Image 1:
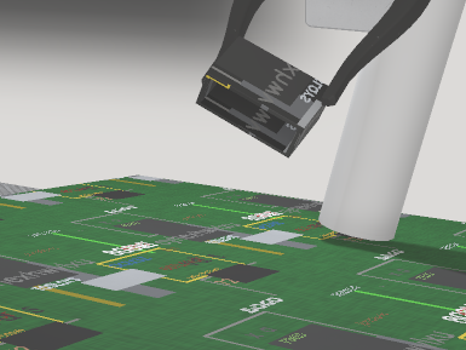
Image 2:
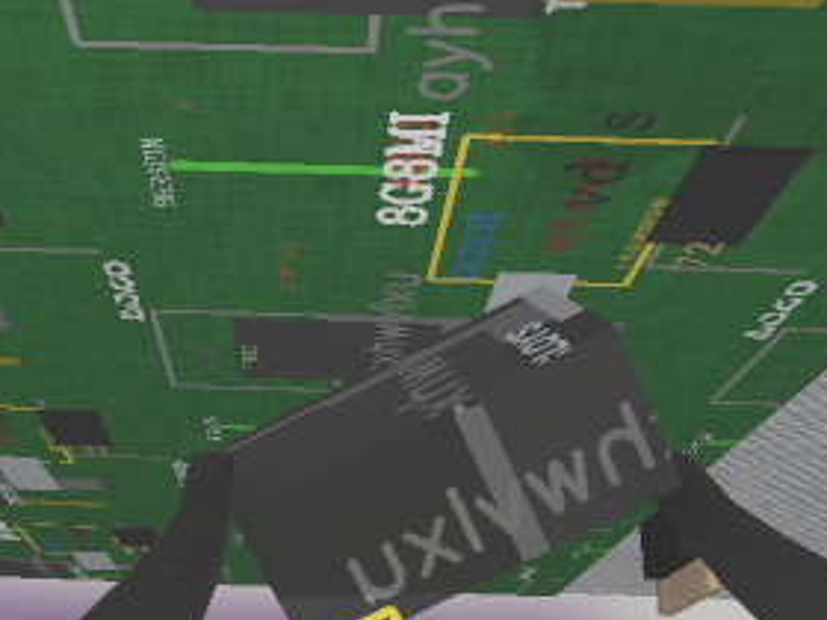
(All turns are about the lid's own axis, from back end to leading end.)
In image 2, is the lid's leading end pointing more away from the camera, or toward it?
away
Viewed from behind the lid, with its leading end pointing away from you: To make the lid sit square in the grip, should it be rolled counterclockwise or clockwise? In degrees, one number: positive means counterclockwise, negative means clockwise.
-26.5
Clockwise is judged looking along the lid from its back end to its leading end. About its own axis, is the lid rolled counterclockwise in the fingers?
yes
